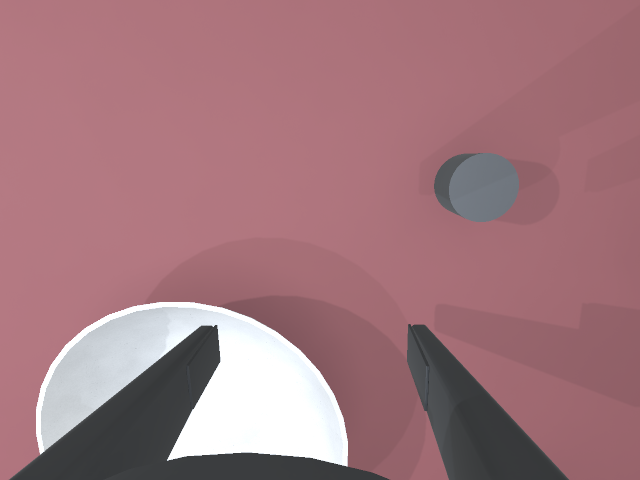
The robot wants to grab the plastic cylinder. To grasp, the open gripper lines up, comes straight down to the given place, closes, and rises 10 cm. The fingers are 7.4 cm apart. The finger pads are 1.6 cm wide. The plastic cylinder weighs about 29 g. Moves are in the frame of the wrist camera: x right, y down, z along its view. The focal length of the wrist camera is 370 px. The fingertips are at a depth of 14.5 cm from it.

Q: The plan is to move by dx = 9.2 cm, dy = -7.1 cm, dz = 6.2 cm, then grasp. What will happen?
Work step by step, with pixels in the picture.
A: Open fingertips: (412, 186) and (546, 183)
Their height above the table: 2.0 cm
Way in: clear.
The fingers overlap it by 1.1 cm from their tips.
Width at the pads: 3.6 cm
Once gripped, the pads press on it head-on.
Weight: about 29 g
Center of mass: (473, 186), 0.1 cm horizontally from the middle of where it's gripped
The pads can hold that.
Answer: It's held firmly, and lifts cleanly.

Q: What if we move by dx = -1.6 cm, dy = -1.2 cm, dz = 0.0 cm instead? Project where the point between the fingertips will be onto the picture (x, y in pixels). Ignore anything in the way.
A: (271, 312)

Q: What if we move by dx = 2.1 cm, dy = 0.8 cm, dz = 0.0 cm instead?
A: (364, 363)
